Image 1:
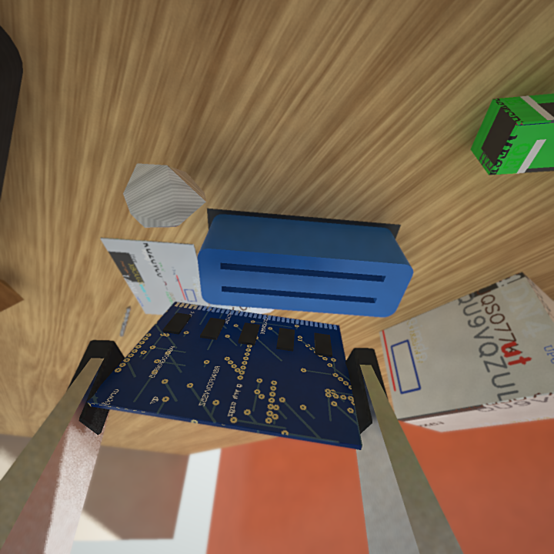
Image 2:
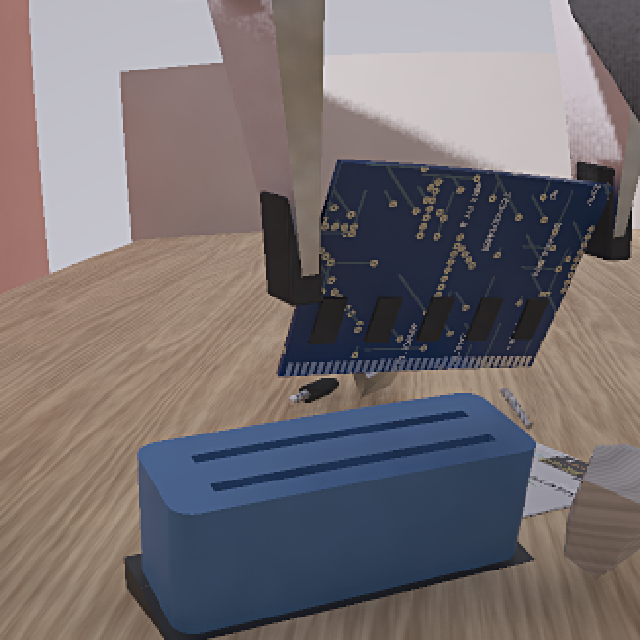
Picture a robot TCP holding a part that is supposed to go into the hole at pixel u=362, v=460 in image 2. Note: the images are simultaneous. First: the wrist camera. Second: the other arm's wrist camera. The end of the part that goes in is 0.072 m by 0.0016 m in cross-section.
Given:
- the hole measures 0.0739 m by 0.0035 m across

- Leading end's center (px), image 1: (256, 314)
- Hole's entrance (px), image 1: (303, 272)
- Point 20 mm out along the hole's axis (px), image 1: (305, 303)
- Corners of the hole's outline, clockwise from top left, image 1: (220, 262), (385, 275), (383, 281), (220, 269)
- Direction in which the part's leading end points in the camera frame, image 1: [0.09, -0.40, 0.91]
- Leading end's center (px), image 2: (412, 369)
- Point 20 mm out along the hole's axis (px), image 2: (369, 383)
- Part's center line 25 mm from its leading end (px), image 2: (444, 285)
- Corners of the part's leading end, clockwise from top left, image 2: (281, 372), (523, 363), (526, 367), (284, 377)
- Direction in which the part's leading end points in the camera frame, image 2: [-0.25, 0.65, 0.72]
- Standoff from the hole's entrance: 14.8 mm
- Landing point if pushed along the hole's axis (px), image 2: (406, 422)
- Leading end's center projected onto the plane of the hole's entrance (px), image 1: (258, 292)
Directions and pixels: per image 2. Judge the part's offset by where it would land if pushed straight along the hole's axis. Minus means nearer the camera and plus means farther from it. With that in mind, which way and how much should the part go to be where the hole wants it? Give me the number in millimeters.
-21.7 mm
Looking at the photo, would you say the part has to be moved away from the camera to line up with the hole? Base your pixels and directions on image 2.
No
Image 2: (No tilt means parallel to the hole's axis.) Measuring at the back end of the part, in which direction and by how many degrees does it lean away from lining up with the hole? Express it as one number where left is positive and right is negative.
-11.6°
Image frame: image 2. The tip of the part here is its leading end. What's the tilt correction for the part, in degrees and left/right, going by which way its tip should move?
11.6° right
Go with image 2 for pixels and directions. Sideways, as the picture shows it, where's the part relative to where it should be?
Too far right
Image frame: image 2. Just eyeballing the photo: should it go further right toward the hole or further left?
It should go further left.
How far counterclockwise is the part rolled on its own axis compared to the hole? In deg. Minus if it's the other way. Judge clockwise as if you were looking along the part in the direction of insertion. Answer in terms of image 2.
-0.8
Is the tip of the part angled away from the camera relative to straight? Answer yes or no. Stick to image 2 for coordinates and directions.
yes
